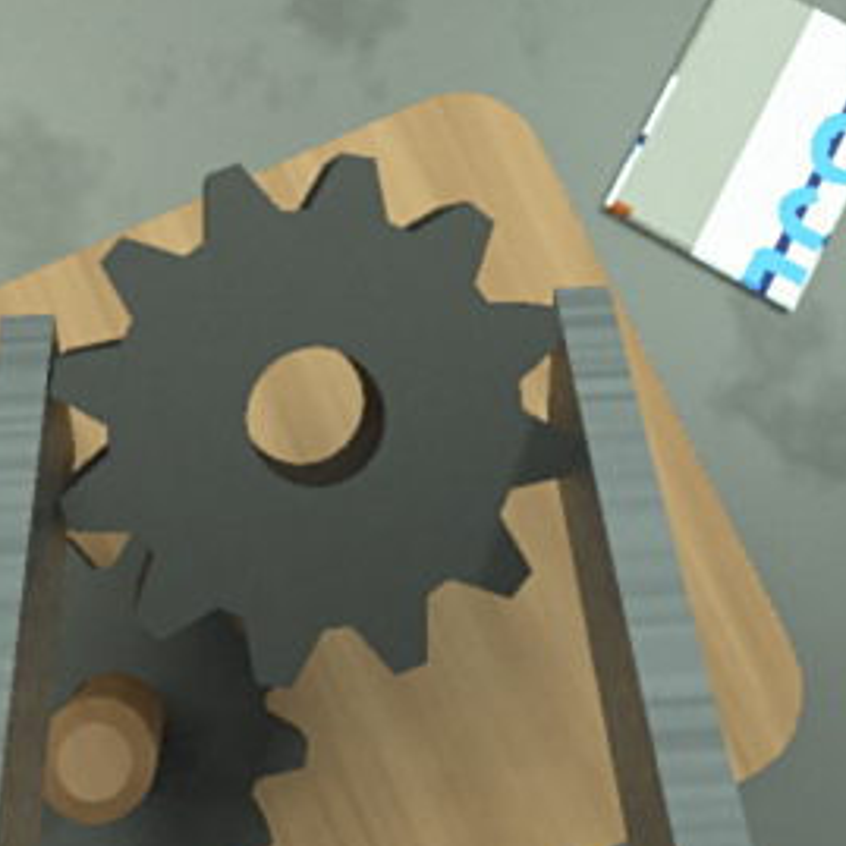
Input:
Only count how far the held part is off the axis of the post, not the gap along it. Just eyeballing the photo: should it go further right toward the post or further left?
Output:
It should go further left.

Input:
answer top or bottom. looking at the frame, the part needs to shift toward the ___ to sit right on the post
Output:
bottom

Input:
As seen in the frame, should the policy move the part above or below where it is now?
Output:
Below

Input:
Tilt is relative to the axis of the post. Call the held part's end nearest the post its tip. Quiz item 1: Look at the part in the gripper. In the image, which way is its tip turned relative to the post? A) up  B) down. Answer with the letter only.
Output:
A

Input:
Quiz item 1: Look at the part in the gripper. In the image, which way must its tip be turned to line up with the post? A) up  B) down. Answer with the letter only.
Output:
B
